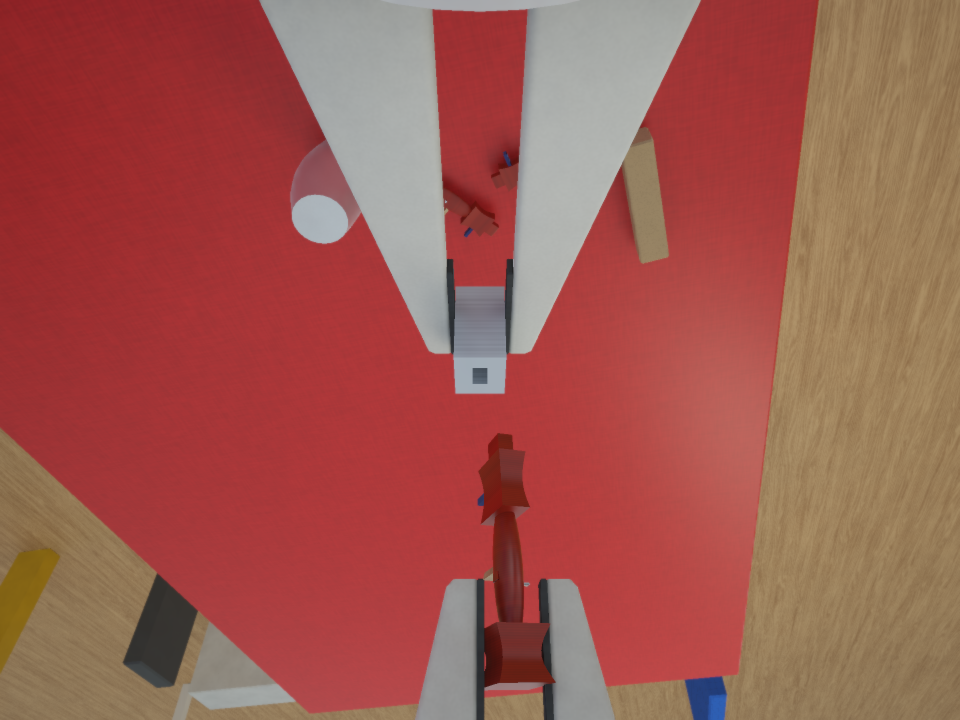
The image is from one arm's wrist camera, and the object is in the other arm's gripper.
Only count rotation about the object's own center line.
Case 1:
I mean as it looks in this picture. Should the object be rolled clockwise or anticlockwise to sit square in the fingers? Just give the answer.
Anticlockwise
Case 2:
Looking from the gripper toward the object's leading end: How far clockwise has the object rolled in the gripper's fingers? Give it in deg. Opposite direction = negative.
20
